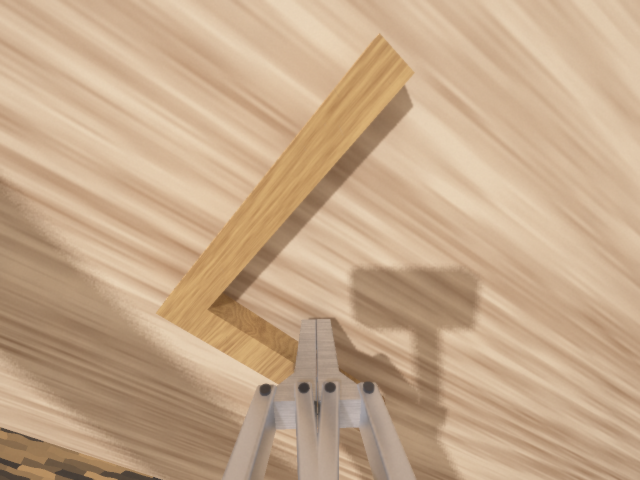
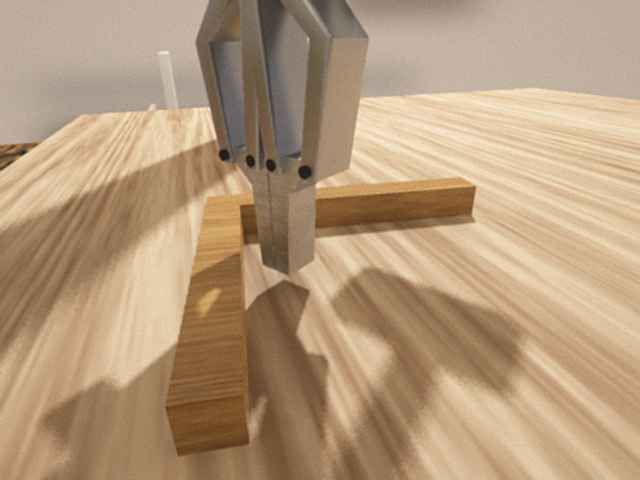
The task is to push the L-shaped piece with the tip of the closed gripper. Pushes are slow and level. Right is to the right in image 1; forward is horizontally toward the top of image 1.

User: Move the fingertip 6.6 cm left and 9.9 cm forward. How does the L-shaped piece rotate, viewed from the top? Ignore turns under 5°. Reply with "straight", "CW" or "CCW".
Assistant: straight

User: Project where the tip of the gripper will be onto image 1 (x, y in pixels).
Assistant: [149, 140]

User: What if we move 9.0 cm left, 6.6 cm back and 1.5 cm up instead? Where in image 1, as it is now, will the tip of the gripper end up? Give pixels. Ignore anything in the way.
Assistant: [161, 441]
